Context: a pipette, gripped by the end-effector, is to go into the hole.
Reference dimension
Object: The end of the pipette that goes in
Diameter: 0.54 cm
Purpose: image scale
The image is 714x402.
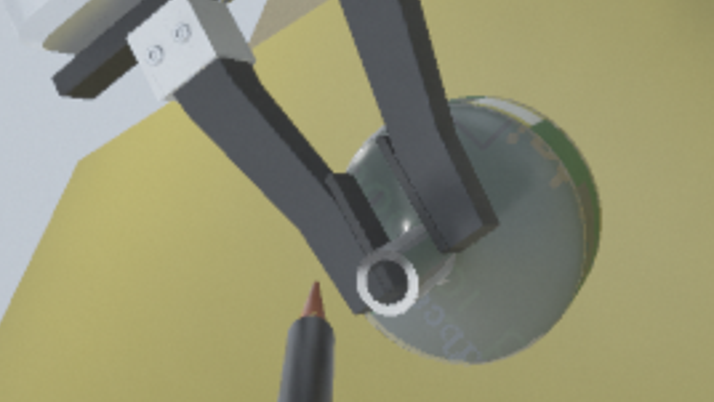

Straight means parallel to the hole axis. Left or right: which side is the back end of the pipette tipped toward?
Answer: Right

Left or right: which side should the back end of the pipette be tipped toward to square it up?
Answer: Left

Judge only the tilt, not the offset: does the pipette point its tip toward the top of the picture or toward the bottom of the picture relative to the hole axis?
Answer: Up

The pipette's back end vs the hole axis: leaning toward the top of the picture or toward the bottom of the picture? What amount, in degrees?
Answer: 5° down
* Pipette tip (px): (316, 283)
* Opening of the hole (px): (387, 282)
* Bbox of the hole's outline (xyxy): [366, 259, 408, 305]
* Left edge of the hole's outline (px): (365, 280)
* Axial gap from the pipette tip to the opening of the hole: 3.0 mm
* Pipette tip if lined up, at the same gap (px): (381, 286)
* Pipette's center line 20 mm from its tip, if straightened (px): (270, 311)
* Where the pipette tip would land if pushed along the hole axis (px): (322, 280)
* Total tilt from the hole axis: 20°
